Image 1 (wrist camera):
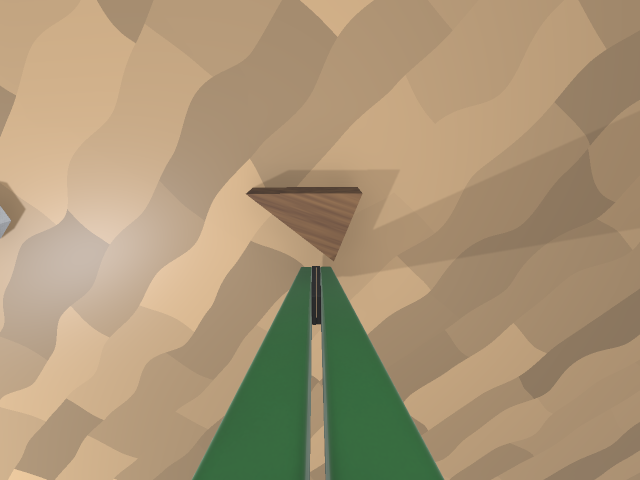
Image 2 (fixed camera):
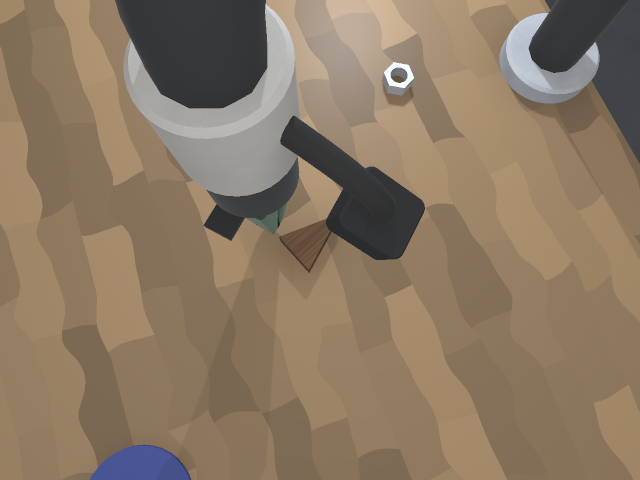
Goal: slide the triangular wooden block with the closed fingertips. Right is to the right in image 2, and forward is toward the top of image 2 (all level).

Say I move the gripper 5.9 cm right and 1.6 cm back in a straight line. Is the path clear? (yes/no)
no
